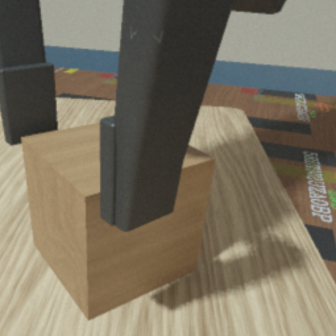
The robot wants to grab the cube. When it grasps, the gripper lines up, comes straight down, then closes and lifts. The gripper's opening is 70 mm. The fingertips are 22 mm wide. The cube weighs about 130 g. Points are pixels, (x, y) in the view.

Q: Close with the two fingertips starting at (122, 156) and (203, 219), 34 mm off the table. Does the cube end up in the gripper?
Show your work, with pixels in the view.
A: Way in: clear.
The fingers overlap it by 26 mm from their tips.
Width at the pads: 60 mm
Once gripped, the pads press on it head-on.
Weight: about 130 g
Center of mass: (112, 206), 26 mm horizontally from the middle of where it's gripped
The pads can hold that.
Answer: Yes
